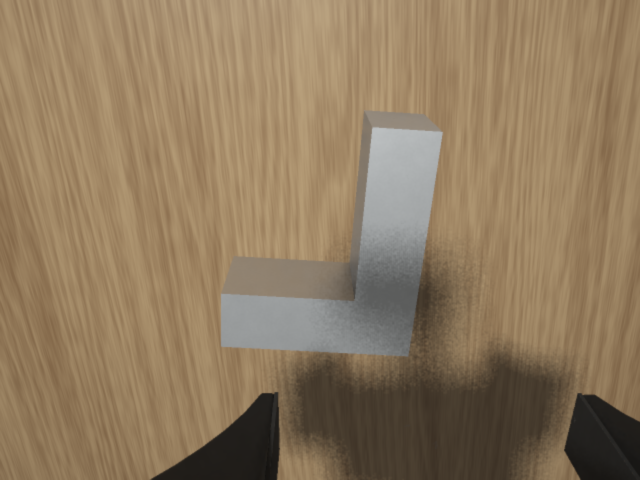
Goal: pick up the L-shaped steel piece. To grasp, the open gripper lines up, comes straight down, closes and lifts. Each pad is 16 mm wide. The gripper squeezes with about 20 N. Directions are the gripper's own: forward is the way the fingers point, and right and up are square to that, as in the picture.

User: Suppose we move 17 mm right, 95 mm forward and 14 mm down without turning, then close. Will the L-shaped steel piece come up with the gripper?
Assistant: No.

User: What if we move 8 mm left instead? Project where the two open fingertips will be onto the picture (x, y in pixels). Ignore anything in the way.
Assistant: (239, 420) and (530, 421)

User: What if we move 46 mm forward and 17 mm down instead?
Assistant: (289, 359) and (494, 360)

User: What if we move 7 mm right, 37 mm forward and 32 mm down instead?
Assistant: (312, 421) and (520, 422)

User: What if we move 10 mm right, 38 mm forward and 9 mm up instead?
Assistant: (324, 297) and (553, 298)

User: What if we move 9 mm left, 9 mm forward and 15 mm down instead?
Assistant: (242, 445) and (503, 446)
